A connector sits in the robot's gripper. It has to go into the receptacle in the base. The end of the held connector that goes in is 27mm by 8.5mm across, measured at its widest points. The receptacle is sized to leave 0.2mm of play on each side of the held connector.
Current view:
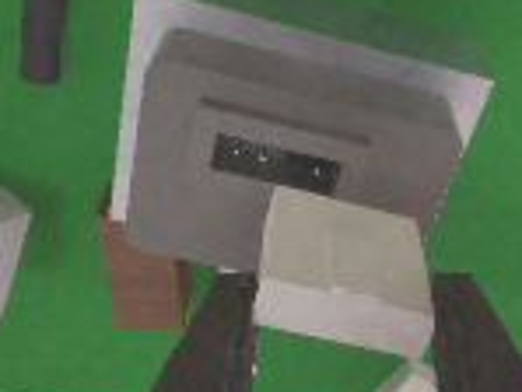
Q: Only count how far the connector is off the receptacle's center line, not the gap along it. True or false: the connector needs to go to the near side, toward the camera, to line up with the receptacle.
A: False
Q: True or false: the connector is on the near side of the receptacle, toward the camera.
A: True
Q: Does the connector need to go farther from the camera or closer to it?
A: Farther from the camera, by 2.8 mm.
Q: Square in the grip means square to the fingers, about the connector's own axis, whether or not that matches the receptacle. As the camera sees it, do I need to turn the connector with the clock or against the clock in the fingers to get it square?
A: against
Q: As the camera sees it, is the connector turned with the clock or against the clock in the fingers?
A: with
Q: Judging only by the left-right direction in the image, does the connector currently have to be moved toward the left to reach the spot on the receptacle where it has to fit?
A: Yes
